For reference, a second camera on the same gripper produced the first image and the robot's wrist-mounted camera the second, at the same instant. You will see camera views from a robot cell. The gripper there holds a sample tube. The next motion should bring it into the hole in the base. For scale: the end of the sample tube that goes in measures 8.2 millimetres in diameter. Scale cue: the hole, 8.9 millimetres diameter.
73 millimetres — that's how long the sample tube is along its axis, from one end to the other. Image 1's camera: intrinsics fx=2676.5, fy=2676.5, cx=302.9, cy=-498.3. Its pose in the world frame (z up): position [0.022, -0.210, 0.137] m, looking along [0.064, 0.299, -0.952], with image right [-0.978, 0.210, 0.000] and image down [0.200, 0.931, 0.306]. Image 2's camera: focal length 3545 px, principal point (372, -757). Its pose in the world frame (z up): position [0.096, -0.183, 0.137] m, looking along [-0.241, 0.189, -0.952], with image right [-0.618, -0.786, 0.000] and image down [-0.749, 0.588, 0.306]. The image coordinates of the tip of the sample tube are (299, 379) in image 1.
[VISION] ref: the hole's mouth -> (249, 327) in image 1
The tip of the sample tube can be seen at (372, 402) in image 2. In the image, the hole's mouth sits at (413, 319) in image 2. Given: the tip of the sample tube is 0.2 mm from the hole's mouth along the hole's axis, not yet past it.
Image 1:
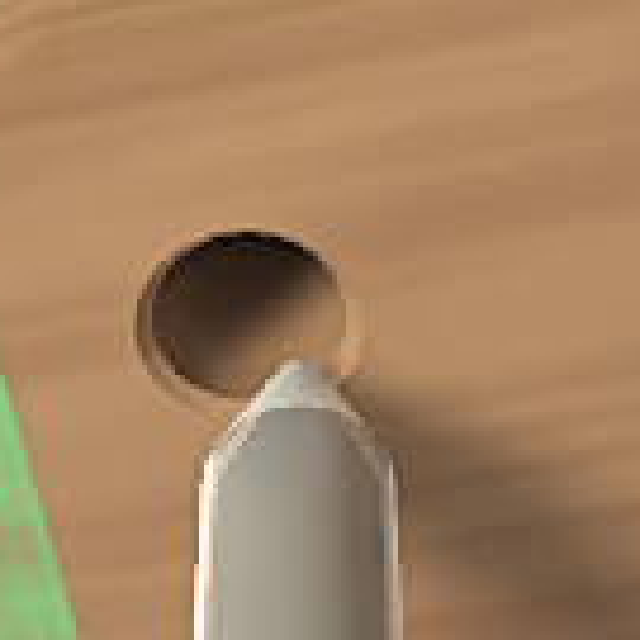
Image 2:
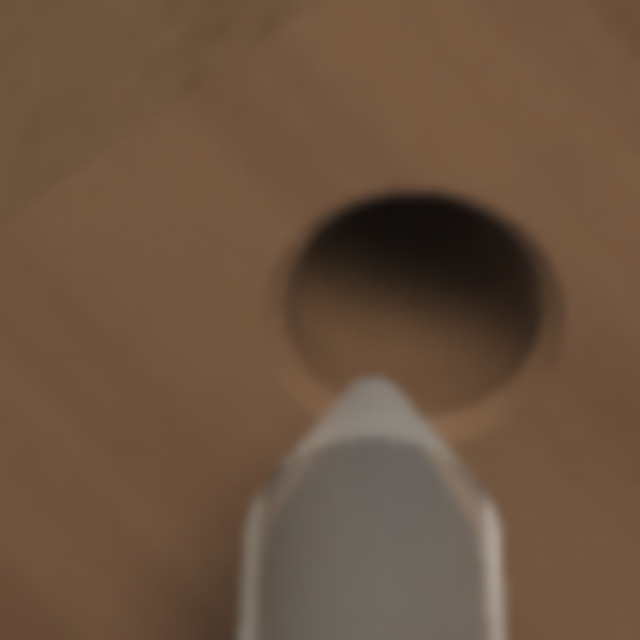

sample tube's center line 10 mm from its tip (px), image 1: (298, 529)
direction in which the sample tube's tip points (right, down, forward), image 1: [0.00, -0.31, 0.95]
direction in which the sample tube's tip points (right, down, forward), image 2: [0.00, -0.31, 0.95]
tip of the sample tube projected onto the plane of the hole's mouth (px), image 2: (372, 400)
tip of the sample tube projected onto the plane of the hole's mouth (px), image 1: (299, 377)

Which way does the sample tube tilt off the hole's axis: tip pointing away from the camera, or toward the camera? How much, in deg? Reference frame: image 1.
0 deg

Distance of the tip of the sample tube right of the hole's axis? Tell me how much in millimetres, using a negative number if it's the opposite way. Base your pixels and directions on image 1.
2.3

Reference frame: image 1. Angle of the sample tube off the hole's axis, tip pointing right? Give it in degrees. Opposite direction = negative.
0

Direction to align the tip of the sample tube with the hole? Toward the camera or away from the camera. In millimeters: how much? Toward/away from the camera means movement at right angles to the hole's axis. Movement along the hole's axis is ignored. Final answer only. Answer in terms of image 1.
toward, 2.6 mm

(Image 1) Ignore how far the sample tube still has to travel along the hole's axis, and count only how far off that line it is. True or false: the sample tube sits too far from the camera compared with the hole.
True

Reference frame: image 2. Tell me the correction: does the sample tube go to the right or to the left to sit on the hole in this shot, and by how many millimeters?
To the right, 1.4 millimeters

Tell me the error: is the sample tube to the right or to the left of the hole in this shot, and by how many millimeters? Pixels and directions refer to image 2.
To the left, 1.4 millimeters
